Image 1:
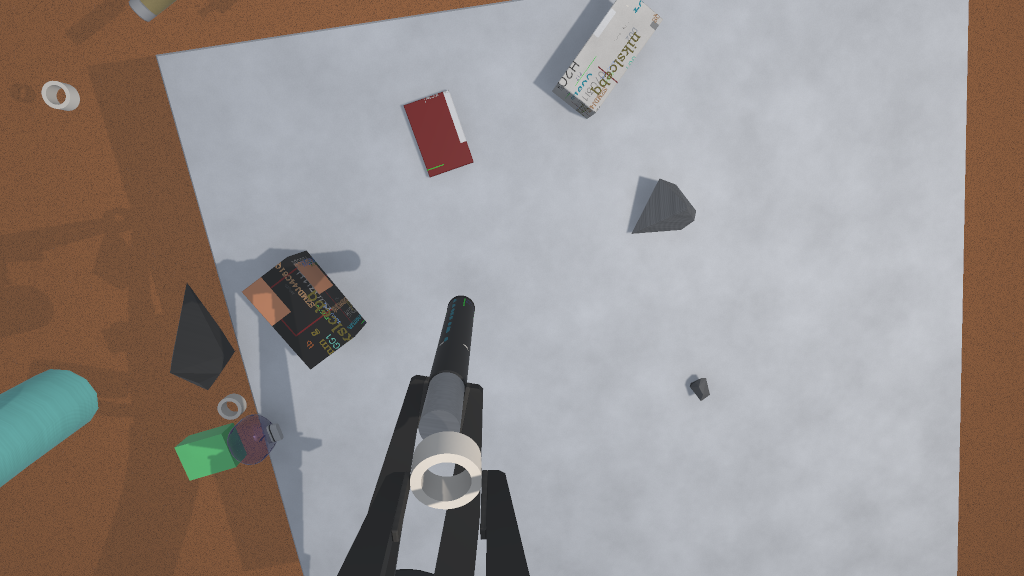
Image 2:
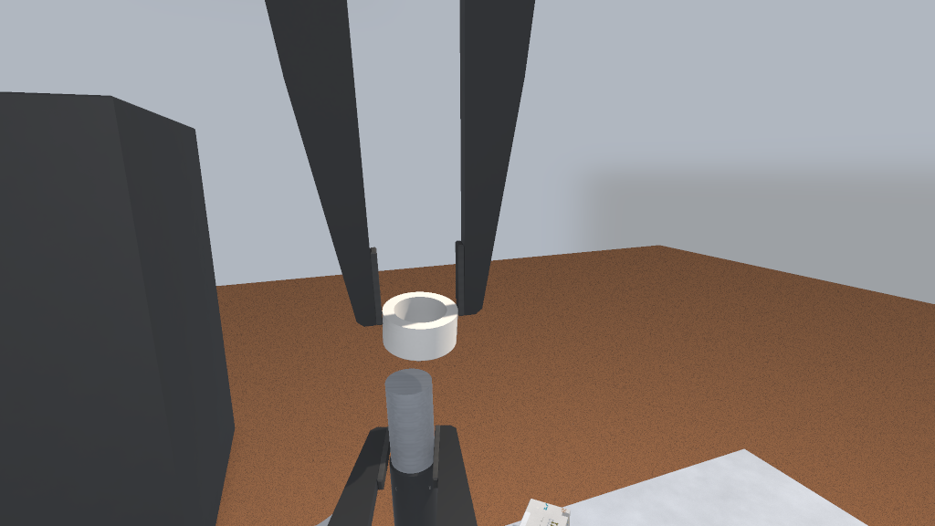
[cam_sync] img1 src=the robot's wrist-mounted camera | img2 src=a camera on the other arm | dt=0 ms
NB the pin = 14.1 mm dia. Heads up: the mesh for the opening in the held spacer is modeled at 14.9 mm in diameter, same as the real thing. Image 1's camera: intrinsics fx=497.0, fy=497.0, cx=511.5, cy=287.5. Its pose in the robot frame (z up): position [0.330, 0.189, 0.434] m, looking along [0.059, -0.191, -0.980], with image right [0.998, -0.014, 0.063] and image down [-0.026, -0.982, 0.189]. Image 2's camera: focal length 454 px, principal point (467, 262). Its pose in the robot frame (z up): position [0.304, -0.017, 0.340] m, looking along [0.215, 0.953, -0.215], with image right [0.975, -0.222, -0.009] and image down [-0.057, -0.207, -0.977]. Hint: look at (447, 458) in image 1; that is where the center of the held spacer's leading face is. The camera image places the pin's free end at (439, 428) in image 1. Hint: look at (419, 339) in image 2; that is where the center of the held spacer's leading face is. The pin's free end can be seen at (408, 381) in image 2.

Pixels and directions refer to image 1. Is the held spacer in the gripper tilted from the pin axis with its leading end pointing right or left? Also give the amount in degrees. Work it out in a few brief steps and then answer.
Leading end at (447, 458)
10 mm back along its center line: (446, 481)
If it were straight, that would be at (444, 478)
The difference has a component of 2.3 px right
At about 3.39 px/mm, that's 2.3 / 3.39 = 0.7 mm
Its rear end leans asin(0.7 / 10) = 4° that way, so its leading end points left
Answer: 4 degrees left

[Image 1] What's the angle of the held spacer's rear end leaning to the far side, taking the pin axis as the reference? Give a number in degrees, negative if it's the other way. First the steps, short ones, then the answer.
If it were straight, the held spacer would be seen about 36° from end-on
It's seen about 41° from end-on
Its rear end leans 41 - 36 = 5° to the far side, so its leading end points to the near side
Answer: +5

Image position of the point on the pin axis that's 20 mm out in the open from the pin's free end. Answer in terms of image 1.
(432, 465)

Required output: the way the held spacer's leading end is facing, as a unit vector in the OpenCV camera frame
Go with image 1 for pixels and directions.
[-0.09, -0.38, 0.92]

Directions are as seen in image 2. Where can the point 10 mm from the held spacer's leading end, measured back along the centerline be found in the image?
(420, 309)

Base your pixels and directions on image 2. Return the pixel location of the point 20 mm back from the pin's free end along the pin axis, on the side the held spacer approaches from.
(404, 321)

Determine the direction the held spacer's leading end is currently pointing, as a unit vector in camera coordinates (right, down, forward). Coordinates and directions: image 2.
[-0.06, 0.92, 0.40]

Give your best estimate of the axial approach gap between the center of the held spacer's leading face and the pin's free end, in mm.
14.3

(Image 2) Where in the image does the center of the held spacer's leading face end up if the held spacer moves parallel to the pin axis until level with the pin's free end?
(422, 382)

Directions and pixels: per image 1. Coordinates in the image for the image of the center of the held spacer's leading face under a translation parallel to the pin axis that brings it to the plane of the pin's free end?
(451, 432)

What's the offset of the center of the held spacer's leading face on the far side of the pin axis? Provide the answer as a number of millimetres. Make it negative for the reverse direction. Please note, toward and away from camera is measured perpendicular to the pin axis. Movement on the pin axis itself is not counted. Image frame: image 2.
-1.3

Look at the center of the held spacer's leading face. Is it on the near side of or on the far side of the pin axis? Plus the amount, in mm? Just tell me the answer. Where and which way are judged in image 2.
1.3 mm to the near side
